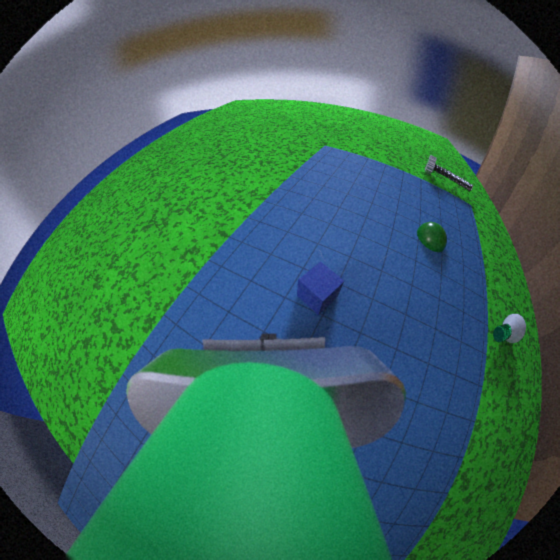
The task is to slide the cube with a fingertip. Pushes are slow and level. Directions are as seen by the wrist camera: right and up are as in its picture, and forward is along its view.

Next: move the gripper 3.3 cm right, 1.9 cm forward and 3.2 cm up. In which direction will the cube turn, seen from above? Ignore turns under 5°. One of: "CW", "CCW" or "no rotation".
no rotation
